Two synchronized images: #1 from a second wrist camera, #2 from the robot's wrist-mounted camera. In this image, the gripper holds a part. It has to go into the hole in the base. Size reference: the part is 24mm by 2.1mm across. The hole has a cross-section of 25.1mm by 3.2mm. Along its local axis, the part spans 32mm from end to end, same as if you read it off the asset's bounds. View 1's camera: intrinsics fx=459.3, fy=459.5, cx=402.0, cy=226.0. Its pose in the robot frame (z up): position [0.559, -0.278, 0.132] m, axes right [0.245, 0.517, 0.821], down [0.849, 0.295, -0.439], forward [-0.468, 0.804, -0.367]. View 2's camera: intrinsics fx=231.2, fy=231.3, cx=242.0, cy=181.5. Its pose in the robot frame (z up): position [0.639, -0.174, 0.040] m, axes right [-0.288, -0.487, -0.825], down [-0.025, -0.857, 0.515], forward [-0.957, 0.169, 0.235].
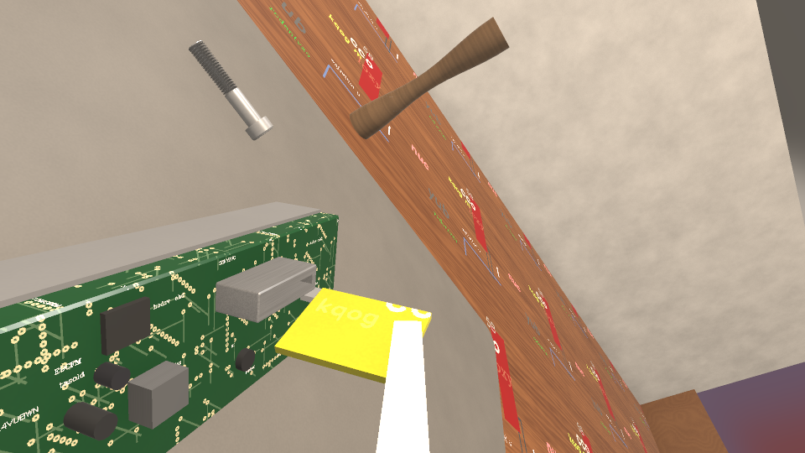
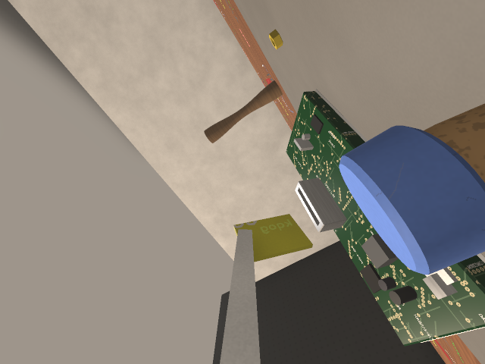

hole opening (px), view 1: [290, 291]
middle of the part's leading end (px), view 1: [300, 317]
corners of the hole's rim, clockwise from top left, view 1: [265, 299], [312, 274], [311, 283], [264, 310]
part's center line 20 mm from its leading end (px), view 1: [371, 335]
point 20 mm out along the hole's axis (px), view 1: [352, 305]
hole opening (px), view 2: [307, 205]
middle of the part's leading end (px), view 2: [300, 229]
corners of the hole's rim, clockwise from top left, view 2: [299, 187], [319, 222], [317, 226], [297, 190]
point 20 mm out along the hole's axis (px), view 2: [274, 212]
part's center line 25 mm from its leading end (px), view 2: [253, 239]
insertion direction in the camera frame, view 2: [0.96, -0.15, 0.25]
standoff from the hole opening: 11 mm
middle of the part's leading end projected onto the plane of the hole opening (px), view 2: [319, 225]
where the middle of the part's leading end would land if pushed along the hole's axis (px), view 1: [263, 308]

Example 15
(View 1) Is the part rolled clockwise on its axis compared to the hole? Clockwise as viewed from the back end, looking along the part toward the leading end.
no

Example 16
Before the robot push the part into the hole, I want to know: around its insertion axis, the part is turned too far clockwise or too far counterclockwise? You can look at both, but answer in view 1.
Too far counterclockwise

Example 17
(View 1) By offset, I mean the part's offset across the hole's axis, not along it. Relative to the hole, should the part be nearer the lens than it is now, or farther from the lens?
Farther

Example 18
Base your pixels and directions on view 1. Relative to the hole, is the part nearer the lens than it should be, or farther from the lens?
Nearer

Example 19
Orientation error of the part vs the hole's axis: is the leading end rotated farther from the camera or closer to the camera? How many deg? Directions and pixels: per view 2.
0°

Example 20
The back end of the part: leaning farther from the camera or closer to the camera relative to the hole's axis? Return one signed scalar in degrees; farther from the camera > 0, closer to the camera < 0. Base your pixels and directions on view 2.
0
